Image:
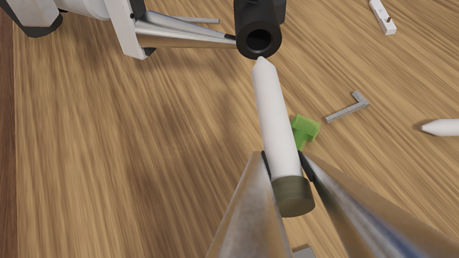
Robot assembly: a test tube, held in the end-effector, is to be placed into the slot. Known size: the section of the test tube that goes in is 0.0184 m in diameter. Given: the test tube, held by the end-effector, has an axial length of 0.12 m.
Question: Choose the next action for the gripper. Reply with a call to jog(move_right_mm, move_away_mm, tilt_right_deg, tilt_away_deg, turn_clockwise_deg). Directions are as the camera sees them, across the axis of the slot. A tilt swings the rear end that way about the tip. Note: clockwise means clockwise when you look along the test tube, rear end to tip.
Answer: jog(0.7, -4.1, -2, 2, 0)
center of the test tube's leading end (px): (260, 58)
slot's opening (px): (258, 41)
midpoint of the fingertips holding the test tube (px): (280, 153)
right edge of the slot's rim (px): (271, 39)
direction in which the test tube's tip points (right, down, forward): [-0.06, -0.77, 0.64]
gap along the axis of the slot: 15.8 mm
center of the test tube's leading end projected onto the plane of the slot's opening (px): (258, 45)
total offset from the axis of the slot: 4.2 mm
